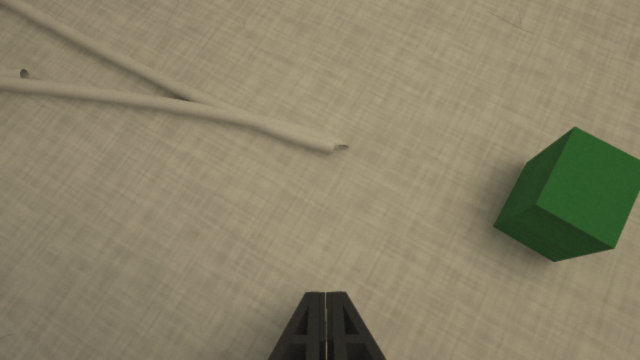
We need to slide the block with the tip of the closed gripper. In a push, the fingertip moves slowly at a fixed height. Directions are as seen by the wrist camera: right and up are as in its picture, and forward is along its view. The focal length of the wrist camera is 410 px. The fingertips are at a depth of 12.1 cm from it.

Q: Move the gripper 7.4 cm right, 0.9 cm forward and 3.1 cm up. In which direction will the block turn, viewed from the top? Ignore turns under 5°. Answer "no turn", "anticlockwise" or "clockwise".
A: clockwise
